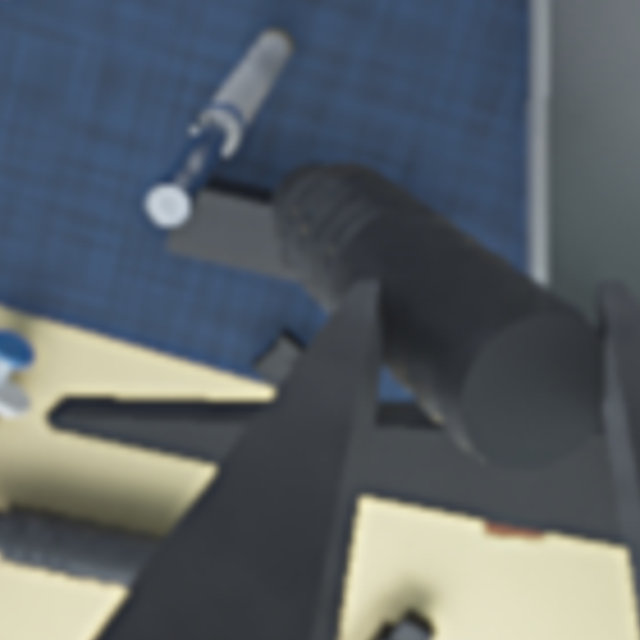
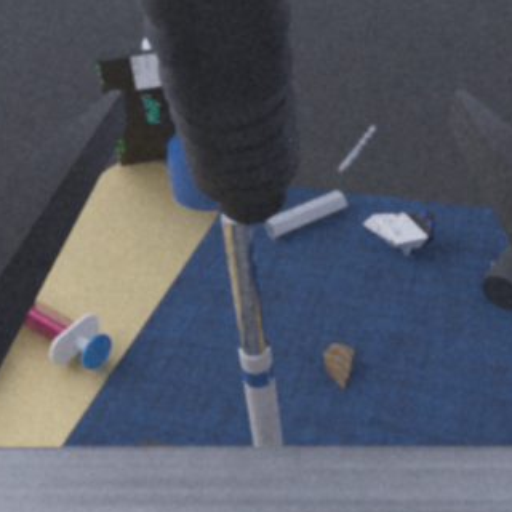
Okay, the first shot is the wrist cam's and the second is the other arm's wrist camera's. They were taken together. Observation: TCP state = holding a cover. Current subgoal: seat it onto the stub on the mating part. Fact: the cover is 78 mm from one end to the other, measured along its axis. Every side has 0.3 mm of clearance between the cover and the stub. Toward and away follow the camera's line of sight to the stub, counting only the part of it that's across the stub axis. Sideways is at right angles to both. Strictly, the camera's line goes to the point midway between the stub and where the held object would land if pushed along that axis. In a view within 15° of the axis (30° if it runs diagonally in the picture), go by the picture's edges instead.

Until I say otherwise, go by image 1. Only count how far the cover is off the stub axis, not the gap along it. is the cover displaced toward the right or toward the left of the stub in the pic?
toward the right
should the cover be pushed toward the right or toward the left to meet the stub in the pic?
toward the left
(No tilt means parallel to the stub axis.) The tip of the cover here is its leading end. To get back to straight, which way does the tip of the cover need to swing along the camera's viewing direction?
Toward the camera
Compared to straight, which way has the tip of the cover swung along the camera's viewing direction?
Away from the camera
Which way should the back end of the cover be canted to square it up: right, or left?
It should be canted left.
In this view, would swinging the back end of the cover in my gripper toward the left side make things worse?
No
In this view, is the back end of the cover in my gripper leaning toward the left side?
No
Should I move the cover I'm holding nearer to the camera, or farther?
I should move it farther.
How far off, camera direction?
21.7 mm too close to the camera.
